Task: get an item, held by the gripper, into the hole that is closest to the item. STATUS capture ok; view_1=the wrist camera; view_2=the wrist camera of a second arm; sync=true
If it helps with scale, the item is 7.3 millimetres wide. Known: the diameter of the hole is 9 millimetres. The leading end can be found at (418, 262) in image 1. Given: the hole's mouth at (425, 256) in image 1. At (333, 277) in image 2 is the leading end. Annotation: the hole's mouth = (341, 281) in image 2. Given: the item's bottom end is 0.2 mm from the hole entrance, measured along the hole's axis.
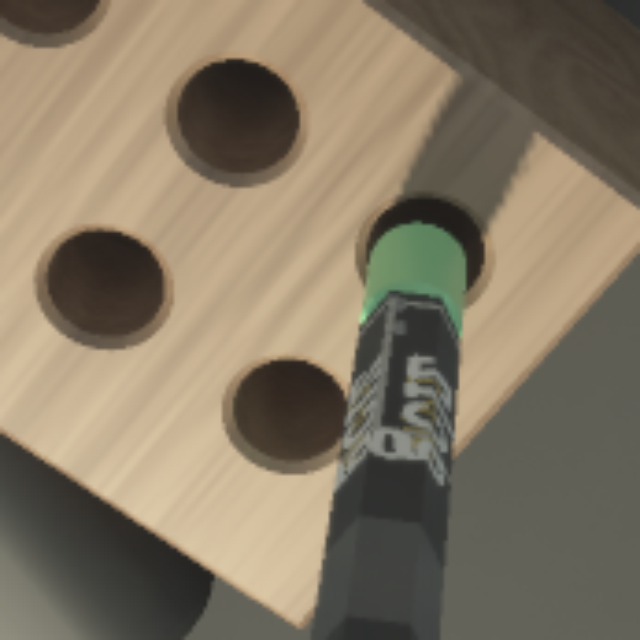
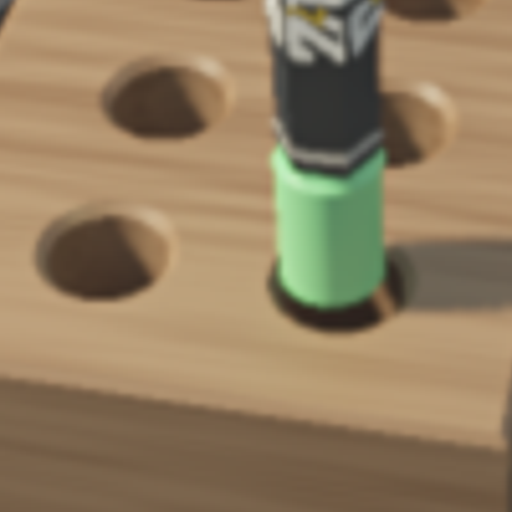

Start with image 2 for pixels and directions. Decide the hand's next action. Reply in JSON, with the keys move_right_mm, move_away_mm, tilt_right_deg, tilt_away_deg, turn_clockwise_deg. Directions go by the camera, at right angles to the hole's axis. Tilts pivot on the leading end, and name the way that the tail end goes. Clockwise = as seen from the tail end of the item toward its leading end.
{"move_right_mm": 0.6, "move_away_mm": -0.3, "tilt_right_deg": 0, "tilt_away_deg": 1, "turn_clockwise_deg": 0}
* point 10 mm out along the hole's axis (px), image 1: (417, 311)
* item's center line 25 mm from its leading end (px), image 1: (401, 414)
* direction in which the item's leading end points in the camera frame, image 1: [-0.01, -0.46, 0.89]
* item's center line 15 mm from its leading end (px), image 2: (327, 116)
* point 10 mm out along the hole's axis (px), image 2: (338, 175)
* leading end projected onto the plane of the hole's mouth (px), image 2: (333, 279)
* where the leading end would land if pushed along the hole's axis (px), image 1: (418, 261)
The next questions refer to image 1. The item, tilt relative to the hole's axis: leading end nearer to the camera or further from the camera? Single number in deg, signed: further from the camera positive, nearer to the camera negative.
0
